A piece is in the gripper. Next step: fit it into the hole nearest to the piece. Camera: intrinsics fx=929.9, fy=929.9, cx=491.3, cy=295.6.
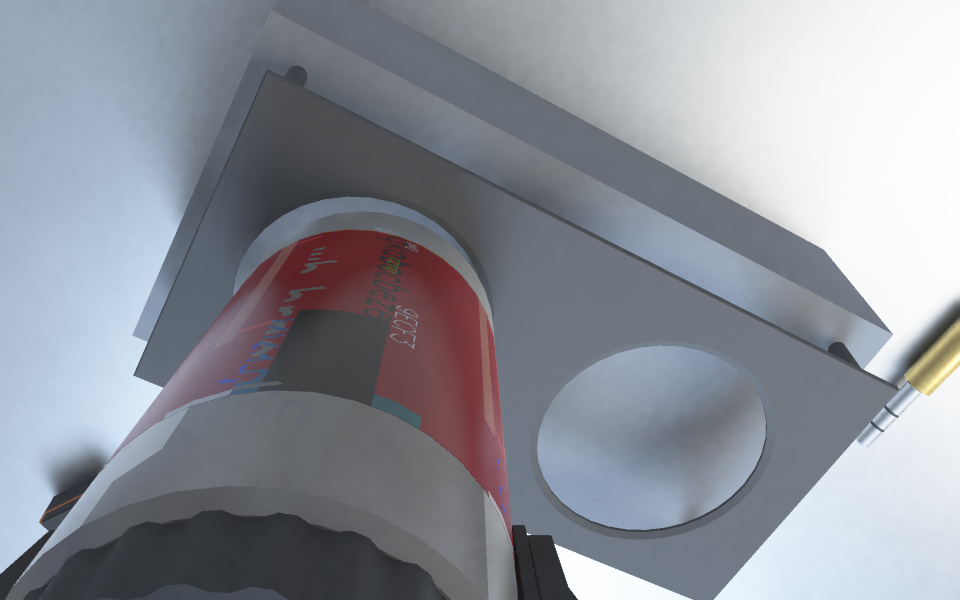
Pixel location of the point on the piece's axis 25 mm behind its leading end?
(356, 373)

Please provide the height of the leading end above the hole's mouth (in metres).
0.0078 m

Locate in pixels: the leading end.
(367, 332)

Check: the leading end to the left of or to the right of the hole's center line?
Right

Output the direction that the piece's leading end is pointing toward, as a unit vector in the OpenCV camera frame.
[-0.03, -0.31, 0.95]

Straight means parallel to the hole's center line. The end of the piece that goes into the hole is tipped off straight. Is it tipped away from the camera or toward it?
away

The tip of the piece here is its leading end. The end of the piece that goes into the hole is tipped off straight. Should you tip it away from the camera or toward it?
toward

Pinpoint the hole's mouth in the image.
(359, 316)

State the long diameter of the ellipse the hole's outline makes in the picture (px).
254 px

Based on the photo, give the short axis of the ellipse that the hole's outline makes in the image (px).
219 px

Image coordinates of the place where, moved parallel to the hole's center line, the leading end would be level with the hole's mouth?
(370, 316)

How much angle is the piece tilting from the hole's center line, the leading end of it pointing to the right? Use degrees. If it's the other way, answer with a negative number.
2
